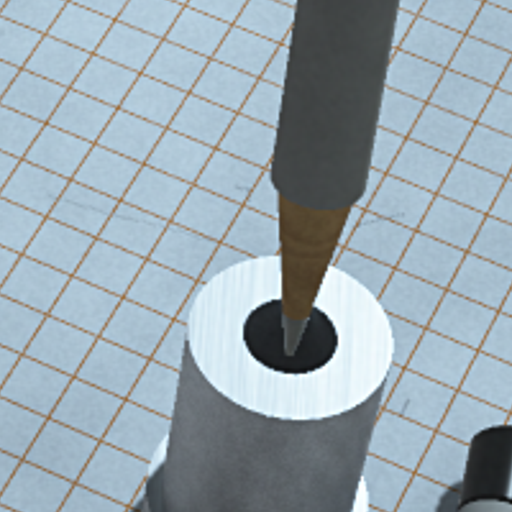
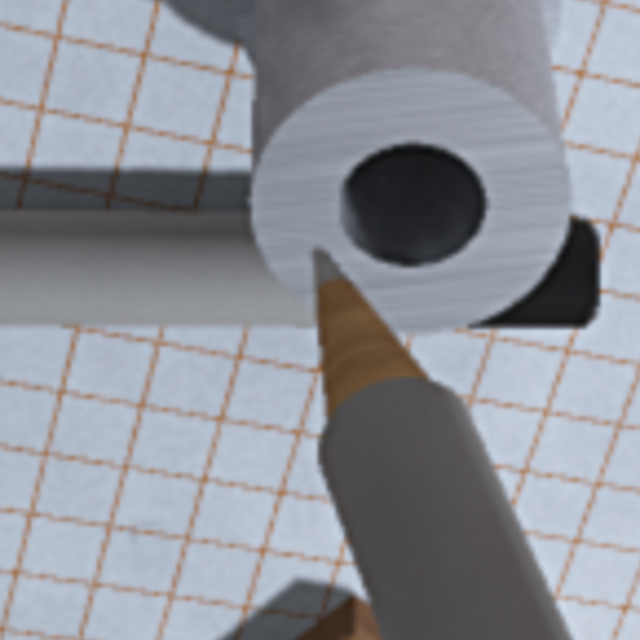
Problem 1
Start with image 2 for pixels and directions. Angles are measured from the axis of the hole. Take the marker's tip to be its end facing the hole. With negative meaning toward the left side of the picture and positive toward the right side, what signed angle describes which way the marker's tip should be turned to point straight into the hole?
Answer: +11°
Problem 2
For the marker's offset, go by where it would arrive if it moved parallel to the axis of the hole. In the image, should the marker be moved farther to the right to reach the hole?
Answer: Yes
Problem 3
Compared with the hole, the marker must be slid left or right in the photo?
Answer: Right
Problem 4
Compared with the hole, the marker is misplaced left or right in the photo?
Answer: Left
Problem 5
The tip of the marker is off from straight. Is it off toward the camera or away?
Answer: away
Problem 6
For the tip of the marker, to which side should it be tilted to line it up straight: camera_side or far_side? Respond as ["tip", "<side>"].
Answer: ["tip", "camera_side"]
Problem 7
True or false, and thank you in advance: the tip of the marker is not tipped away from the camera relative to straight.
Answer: False
